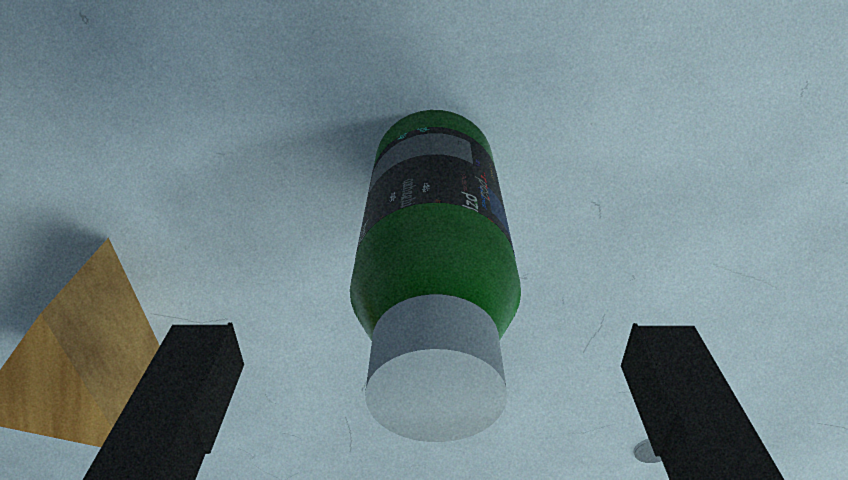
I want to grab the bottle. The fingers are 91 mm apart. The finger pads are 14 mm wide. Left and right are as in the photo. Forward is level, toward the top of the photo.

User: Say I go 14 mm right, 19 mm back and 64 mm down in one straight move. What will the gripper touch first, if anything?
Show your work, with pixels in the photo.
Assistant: Path of the gripper's tip: (431, 344) to (471, 249)
Height above the table: 81 mm to 17 mm
Nothing is in the way.
Answer: Nothing
